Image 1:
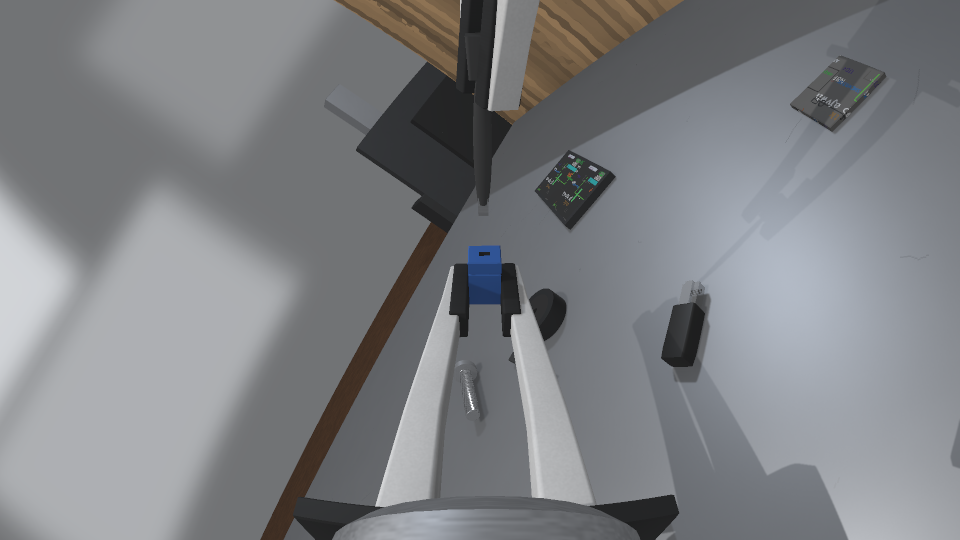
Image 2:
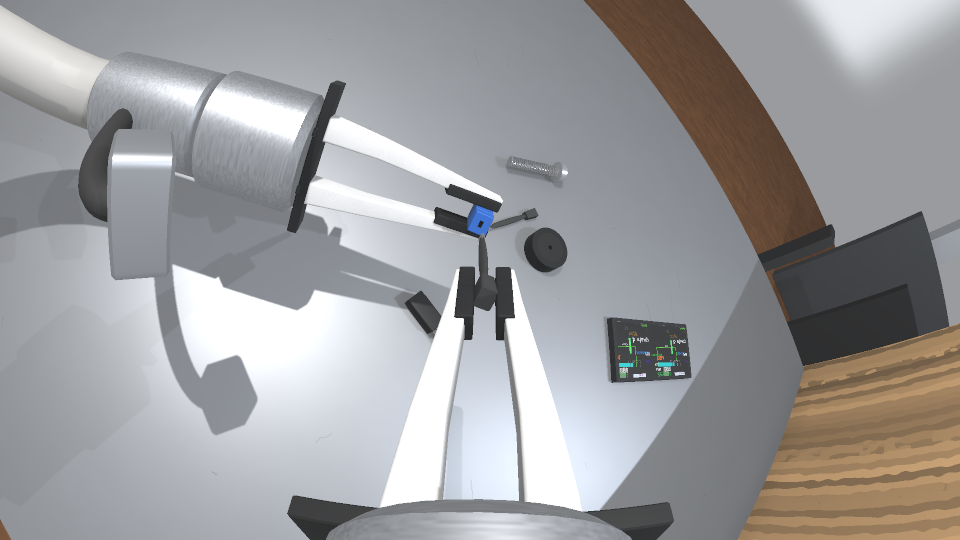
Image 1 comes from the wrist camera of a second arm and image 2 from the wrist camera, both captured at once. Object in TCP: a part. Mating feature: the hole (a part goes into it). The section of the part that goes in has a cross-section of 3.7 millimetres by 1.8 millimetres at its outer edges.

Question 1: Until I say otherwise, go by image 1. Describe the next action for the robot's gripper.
It's lined up and straight, so guide it straight in.

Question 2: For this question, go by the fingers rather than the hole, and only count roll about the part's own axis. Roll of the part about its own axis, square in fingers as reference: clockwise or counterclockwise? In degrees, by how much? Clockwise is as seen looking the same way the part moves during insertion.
Hard to tell from this view: probably between 52° clockwise and 15° clockwise. I'd look again from closer, or from another side.
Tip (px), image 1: x=483, y=214
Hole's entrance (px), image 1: x=484, y=253
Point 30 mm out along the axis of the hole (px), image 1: x=483, y=186
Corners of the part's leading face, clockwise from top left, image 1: x=478, y=213, x=488, y=213, x=488, y=215, x=478, y=216
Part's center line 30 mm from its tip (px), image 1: x=482, y=137
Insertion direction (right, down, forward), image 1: [0.02, 0.74, 0.68]
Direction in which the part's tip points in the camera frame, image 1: [0.02, 0.74, 0.68]
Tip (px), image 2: x=481, y=236
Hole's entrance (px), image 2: x=480, y=224
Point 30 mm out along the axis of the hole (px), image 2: x=482, y=245
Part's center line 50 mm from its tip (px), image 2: x=484, y=282
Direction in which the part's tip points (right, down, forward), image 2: [-0.01, -0.47, 0.88]
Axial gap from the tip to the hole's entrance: 18.4 mm
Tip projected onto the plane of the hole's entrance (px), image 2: x=480, y=223
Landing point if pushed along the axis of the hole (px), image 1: x=483, y=253

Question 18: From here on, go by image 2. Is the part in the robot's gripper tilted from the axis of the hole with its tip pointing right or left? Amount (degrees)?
0°

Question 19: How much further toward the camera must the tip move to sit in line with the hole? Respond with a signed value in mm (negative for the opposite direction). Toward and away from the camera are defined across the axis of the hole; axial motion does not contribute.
-0.2
